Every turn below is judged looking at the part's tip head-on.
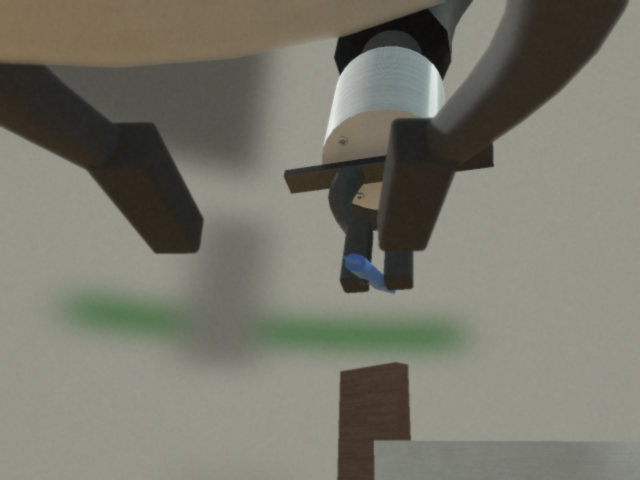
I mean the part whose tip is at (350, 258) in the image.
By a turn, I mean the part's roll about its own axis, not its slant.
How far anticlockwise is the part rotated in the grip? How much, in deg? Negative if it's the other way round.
-18.0

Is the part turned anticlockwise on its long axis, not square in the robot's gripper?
No
